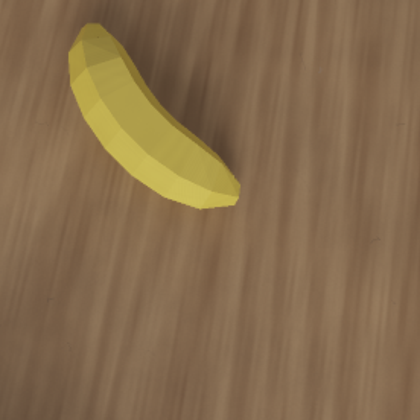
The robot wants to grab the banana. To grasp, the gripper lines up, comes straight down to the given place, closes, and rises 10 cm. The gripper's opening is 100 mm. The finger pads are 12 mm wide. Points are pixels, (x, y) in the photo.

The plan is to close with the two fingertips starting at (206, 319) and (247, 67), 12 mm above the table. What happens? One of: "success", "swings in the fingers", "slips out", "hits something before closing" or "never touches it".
slips out
